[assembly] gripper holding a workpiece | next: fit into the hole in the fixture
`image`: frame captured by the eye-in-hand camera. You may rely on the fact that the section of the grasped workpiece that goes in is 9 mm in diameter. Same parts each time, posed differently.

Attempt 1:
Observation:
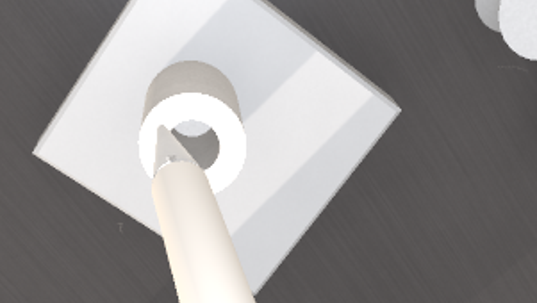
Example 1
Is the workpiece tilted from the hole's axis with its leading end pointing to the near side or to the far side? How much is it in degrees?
5° to the near side
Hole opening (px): (192, 146)
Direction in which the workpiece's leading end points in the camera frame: [-0.22, -0.53, 0.82]

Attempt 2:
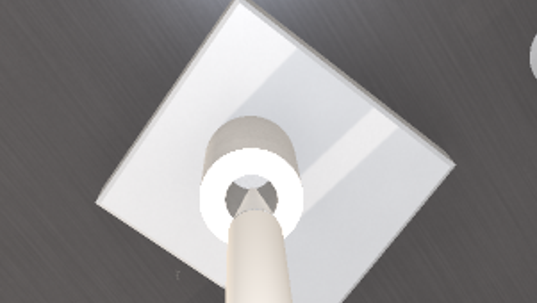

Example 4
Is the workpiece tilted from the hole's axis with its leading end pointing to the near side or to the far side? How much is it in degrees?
0°
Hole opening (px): (251, 200)
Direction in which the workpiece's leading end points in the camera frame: [-0.05, -0.42, 0.91]

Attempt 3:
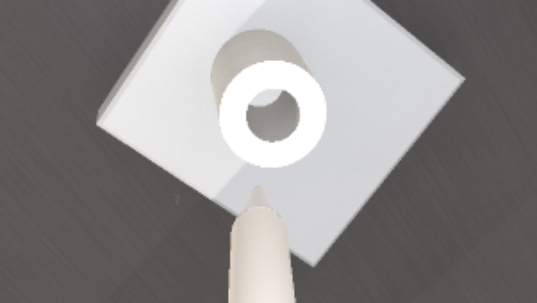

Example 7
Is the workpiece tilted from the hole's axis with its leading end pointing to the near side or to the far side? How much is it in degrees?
5° to the far side
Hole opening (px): (273, 115)
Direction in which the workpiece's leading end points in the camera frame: [-0.04, -0.43, 0.90]

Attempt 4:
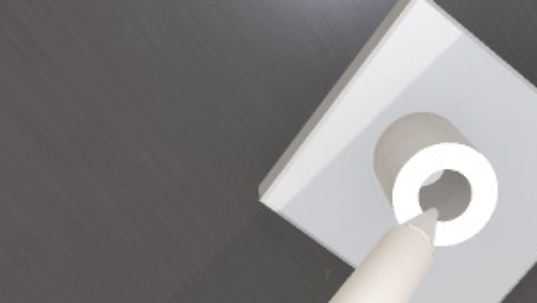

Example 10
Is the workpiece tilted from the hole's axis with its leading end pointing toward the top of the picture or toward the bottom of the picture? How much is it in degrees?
1° down
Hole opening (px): (445, 195)
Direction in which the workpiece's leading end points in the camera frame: [0.31, -0.37, 0.87]

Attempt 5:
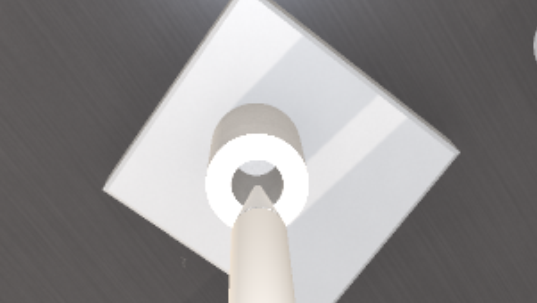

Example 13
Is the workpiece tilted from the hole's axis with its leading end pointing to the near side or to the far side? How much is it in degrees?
0°
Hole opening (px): (257, 185)
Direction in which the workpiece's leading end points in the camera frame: [-0.04, -0.43, 0.90]
